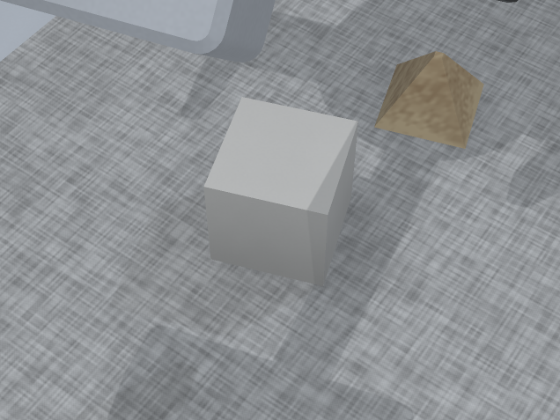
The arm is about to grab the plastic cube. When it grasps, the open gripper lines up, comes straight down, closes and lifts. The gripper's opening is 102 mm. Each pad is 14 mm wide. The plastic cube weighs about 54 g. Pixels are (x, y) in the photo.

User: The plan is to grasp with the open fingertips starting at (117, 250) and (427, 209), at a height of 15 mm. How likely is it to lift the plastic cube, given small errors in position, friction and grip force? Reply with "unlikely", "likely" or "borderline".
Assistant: likely
